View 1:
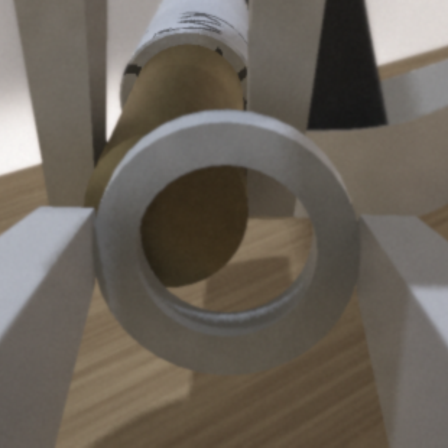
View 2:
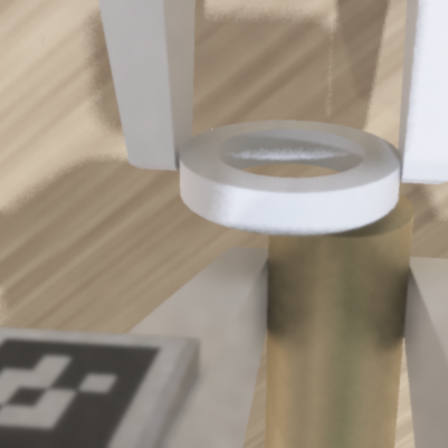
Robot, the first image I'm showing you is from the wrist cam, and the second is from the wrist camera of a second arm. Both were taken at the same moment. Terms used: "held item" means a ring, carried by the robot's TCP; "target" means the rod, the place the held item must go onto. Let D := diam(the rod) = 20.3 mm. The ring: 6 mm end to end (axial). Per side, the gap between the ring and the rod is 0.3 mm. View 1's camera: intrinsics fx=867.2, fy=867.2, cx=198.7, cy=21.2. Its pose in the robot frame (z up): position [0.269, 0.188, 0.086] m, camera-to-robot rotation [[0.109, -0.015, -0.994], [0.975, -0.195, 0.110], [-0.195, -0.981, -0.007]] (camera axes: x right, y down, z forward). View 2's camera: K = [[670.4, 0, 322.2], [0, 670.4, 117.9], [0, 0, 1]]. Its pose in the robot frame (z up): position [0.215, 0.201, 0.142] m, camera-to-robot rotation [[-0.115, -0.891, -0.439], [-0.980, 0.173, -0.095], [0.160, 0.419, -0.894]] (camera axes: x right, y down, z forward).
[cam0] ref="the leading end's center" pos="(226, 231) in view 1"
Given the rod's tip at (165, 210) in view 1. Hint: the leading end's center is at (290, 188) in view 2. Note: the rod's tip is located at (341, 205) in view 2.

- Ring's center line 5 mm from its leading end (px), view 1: (225, 249)
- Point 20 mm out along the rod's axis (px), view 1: (150, 286)
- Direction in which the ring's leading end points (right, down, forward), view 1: [0.04, -0.17, 0.99]
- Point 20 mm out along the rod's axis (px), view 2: (348, 65)
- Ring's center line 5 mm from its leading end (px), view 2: (291, 155)
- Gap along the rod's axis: 1.3 mm
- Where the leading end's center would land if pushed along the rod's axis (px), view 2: (290, 196)
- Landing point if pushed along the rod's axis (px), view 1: (226, 227)

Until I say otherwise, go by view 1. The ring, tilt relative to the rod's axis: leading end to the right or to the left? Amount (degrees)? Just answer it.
0 degrees

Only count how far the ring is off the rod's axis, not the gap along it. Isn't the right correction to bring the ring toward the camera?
Yes

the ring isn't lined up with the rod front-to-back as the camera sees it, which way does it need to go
forward, toward the camera

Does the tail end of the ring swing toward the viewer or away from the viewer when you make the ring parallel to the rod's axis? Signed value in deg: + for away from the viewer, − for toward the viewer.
0

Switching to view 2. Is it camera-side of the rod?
No.

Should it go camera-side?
Yes.
